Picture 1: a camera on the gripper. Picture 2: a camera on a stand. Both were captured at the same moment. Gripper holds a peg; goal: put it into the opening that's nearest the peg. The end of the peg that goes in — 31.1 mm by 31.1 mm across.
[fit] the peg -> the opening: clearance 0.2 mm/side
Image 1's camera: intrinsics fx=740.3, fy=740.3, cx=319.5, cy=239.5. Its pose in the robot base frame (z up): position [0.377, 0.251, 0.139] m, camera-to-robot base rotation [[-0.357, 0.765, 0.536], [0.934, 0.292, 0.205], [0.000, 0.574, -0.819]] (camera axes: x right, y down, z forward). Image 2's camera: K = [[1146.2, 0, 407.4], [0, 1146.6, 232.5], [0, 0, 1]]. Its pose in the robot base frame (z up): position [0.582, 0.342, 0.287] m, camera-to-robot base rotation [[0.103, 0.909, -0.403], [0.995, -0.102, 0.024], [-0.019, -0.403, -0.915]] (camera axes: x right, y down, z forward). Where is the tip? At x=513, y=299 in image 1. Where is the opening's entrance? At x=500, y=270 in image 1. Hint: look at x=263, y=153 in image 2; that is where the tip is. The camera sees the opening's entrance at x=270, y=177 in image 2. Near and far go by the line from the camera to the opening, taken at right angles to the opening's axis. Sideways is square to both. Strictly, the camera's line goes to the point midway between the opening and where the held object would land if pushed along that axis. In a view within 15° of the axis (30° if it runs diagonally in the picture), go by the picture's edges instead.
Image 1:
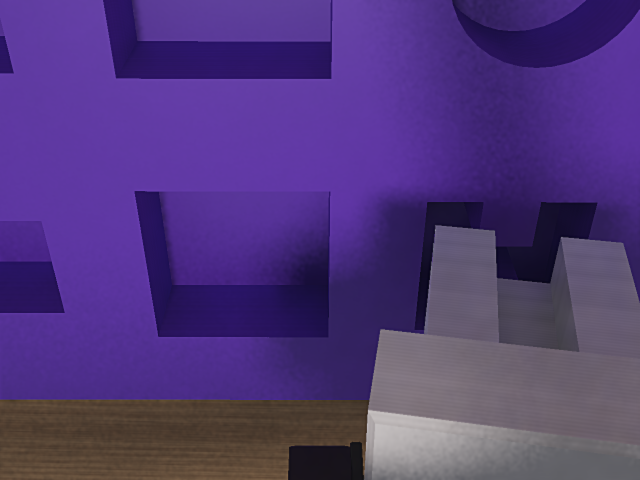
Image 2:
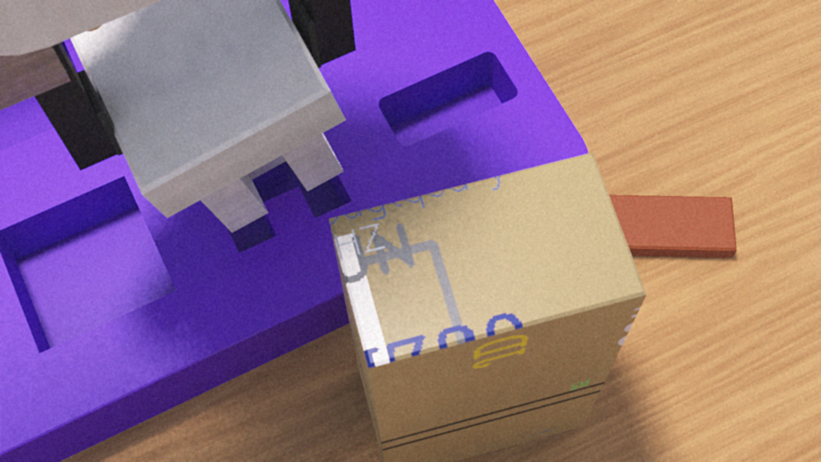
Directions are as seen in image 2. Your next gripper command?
Tilt the peg's tail end 10° right and 2° to the far side, pivoting on its tip. Shift the peg 1.4 mm to the near side. Then push it straight in.
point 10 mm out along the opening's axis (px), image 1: x=511, y=302
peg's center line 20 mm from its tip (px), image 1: x=518, y=378
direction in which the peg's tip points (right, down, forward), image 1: [0.17, -0.57, 0.80]
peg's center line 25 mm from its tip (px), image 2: x=232, y=111
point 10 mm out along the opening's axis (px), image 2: x=265, y=159
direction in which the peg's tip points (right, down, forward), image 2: [0.17, 0.32, 0.93]
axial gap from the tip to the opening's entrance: 10.8 mm
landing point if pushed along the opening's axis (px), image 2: x=269, y=173
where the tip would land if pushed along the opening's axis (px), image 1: x=501, y=264
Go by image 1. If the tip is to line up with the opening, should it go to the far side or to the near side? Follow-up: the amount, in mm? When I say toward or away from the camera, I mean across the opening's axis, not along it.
1.3 mm to the far side
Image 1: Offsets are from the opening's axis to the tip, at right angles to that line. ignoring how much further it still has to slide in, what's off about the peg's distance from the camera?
it's too close
